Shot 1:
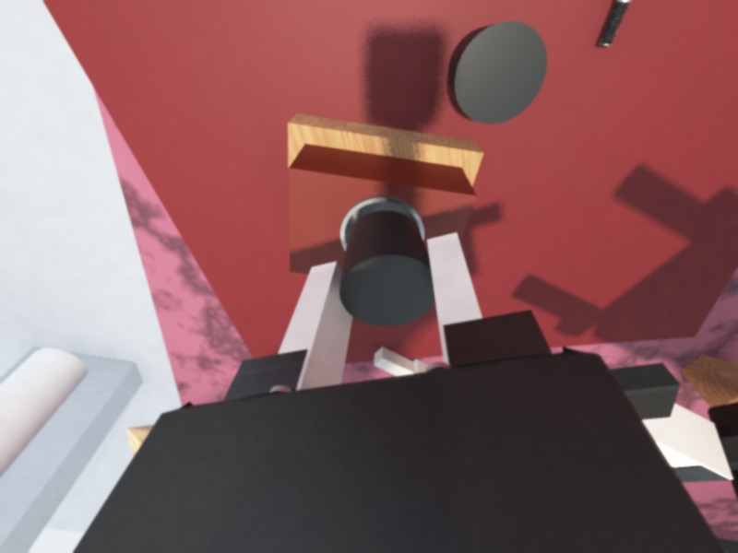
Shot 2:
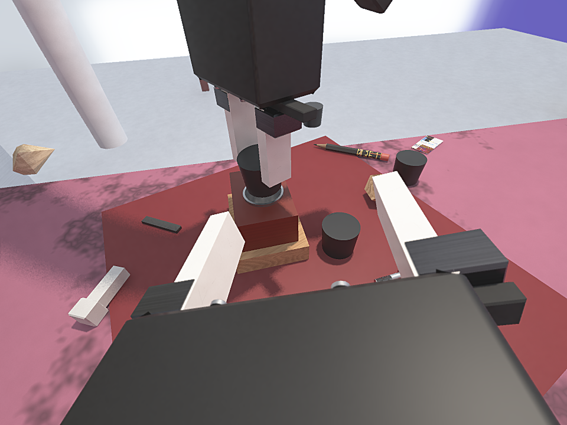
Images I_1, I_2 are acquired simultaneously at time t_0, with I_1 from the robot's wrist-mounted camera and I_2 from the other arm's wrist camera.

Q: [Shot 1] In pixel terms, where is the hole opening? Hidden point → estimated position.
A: [382, 236]

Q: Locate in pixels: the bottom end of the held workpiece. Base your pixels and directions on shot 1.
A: [384, 243]

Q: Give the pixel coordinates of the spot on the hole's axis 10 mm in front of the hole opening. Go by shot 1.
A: [381, 248]

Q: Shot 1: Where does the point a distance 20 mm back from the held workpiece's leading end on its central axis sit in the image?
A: [387, 273]

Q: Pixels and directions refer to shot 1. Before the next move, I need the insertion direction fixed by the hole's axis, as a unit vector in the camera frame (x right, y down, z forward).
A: [0.04, -0.61, 0.79]

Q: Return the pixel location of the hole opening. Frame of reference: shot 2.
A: [263, 191]

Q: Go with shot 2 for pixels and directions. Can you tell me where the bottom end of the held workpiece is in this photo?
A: [264, 184]

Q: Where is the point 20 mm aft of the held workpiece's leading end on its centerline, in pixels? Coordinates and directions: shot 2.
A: [260, 167]

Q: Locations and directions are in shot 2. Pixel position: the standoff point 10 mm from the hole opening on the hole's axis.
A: [262, 182]

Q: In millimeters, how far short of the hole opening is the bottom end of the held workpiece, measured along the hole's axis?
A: 7 mm

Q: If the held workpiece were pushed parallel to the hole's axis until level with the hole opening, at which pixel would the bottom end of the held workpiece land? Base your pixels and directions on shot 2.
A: [264, 191]

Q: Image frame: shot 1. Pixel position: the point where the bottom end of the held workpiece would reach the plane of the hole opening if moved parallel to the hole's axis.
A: [384, 234]

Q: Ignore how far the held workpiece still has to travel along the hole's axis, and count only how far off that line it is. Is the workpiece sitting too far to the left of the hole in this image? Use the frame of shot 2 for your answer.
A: No

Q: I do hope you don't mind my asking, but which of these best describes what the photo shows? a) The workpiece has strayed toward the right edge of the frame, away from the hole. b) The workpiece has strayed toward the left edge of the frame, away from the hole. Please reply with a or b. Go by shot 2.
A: a

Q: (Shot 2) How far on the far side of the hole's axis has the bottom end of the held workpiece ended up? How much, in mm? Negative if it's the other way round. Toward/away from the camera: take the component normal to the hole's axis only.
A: -1

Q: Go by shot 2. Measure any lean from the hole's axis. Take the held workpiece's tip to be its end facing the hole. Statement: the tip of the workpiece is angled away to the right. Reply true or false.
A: true

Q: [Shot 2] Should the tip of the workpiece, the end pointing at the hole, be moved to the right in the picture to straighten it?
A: No

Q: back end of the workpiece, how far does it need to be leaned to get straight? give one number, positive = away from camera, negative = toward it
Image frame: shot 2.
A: +4°
